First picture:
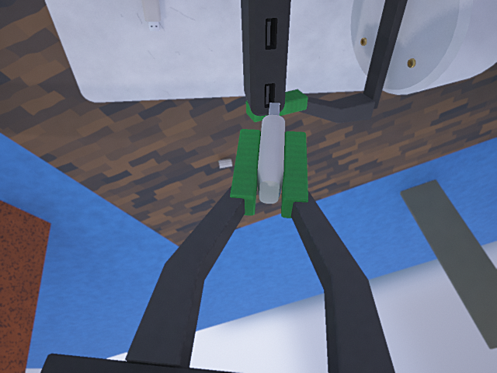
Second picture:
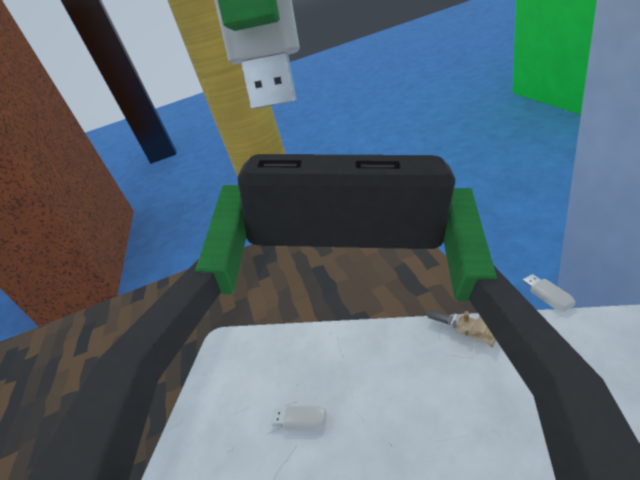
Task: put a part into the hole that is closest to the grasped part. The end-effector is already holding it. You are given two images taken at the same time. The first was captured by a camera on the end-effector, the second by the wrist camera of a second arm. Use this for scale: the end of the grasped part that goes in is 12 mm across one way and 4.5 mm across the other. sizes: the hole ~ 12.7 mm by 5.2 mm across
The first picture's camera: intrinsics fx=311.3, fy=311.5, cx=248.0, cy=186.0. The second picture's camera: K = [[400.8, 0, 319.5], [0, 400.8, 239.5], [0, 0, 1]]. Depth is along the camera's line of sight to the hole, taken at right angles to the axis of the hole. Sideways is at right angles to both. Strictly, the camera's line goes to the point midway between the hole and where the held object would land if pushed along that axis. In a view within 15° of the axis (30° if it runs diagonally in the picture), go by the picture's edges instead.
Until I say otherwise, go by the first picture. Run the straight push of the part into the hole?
Not yet. Swing the part's tail end 18.1° right and 2.5° to the near side, pivoting on its tip. Move the part 1.7 mm right. Then slide it straight in.
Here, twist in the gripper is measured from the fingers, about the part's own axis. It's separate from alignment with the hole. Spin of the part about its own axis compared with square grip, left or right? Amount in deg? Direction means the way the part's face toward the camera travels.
0.0°
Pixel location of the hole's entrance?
(269, 95)
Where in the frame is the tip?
(274, 113)
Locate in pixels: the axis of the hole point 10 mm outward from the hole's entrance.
(274, 105)
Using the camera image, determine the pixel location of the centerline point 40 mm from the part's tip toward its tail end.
(269, 181)
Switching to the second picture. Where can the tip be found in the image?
(274, 104)
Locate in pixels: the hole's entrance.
(279, 163)
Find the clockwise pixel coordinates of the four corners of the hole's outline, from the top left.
(259, 159), (302, 160), (300, 167), (256, 167)
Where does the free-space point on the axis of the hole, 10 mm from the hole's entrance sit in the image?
(276, 130)
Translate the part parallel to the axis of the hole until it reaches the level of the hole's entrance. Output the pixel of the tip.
(278, 161)
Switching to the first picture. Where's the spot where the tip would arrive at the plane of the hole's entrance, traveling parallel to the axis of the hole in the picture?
(266, 97)
